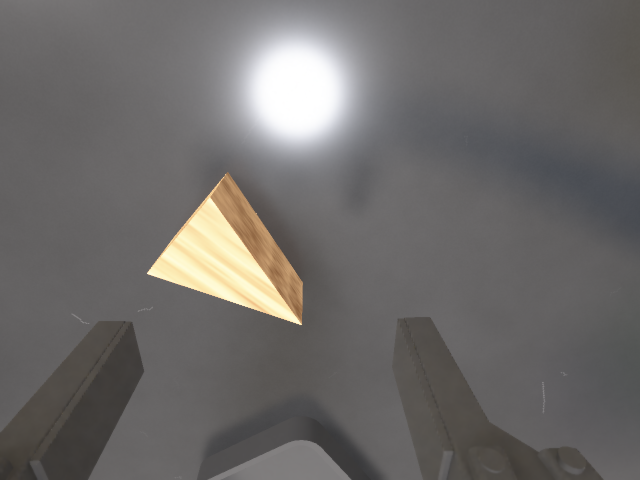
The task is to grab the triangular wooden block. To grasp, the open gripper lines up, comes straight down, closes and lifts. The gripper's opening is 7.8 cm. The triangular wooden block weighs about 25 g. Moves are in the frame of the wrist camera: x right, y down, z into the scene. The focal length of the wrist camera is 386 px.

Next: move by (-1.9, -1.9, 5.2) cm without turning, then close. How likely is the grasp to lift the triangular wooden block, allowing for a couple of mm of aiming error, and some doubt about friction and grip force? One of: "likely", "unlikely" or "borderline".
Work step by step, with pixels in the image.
Open fingertips: (151, 270) and (329, 268)
Their height above the table: 1.4 cm
Way in: clear.
The fingers overlap it by 2.0 cm from their tips.
Width at the pads: 2.5 cm
Once gripped, the pads press on it about 20° from head-on.
Weight: about 25 g
Center of mass: (230, 249), 1.1 cm horizontally from the middle of where it's gripped
The pads can hold that.
Answer: likely

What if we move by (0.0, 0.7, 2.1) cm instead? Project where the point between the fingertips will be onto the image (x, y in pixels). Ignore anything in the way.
(275, 348)

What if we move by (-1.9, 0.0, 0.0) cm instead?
(204, 344)

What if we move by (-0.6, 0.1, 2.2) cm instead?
(260, 330)

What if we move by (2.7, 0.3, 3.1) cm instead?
(348, 330)
